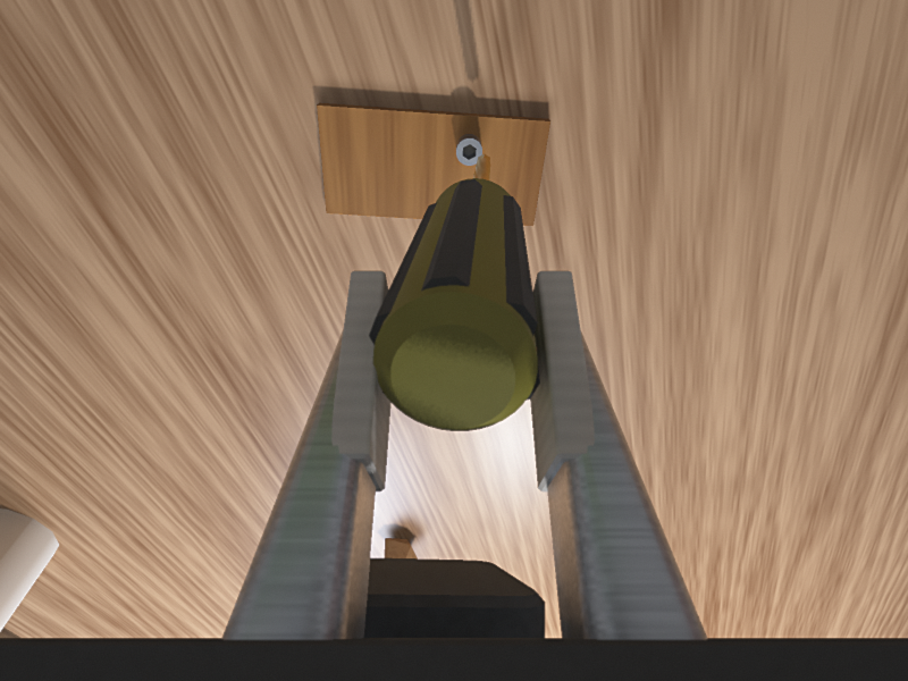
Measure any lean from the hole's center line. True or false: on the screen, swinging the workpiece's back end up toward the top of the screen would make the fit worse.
True
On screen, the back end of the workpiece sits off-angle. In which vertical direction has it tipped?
Up
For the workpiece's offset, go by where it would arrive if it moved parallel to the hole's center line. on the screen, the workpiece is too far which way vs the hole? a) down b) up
a
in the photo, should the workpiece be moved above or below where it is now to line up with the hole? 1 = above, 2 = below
1
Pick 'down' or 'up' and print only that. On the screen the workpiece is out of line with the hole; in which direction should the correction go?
up
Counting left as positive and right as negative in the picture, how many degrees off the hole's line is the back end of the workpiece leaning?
4°
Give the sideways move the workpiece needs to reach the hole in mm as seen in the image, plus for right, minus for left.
-5.7 mm
